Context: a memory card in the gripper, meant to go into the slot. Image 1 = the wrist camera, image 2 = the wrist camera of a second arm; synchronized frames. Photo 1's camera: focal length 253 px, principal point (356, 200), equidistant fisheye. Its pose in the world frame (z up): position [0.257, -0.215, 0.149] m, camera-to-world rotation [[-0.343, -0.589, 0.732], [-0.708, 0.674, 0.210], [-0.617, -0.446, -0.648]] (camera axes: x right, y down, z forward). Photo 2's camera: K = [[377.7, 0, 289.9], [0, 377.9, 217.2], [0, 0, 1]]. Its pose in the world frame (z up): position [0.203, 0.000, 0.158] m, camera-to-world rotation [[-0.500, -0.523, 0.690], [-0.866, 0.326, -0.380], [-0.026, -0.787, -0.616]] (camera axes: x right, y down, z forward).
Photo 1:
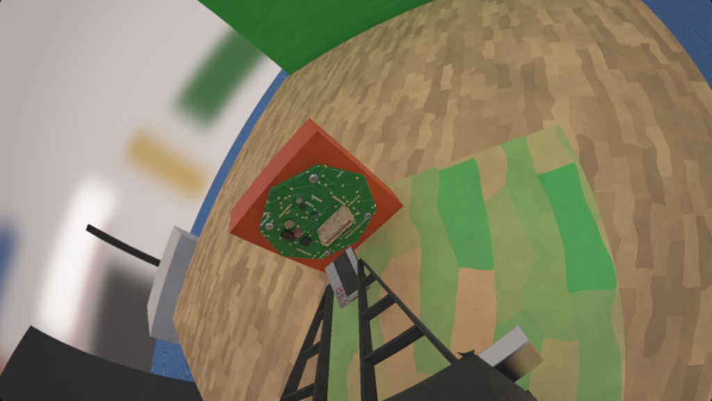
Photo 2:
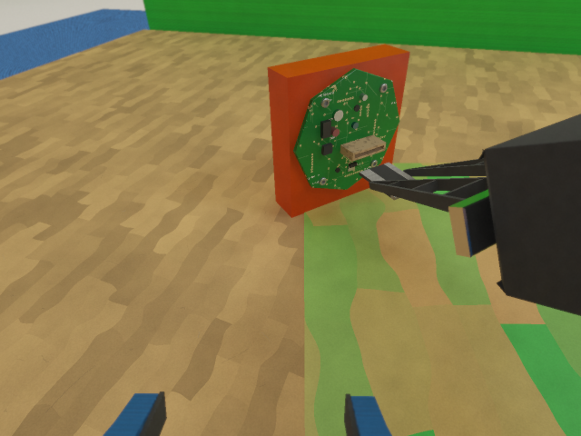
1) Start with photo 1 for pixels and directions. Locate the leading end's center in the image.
(338, 258)
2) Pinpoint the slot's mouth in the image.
(338, 232)
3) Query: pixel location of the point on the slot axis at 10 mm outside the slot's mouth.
(342, 242)
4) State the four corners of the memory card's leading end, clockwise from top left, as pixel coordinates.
(324, 268), (350, 246), (352, 247), (326, 269)
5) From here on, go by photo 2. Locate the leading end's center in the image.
(373, 168)
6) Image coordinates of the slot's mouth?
(369, 151)
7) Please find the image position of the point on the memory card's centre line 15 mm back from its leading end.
(390, 179)
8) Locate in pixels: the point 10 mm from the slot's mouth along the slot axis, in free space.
(379, 158)
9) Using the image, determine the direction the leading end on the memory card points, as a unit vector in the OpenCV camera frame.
[-0.51, -0.53, 0.68]
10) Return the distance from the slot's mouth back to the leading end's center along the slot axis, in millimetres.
15.5 mm
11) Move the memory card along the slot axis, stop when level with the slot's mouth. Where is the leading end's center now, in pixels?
(358, 158)
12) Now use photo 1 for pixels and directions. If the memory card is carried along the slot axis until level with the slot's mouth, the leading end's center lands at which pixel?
(331, 241)
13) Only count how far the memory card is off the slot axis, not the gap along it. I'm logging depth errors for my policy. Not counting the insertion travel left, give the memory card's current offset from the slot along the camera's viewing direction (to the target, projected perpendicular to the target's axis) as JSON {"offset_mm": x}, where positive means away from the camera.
{"offset_mm": 6.3}
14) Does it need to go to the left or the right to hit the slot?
right
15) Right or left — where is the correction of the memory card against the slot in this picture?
Right
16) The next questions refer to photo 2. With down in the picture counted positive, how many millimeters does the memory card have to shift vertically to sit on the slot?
-7.3 mm
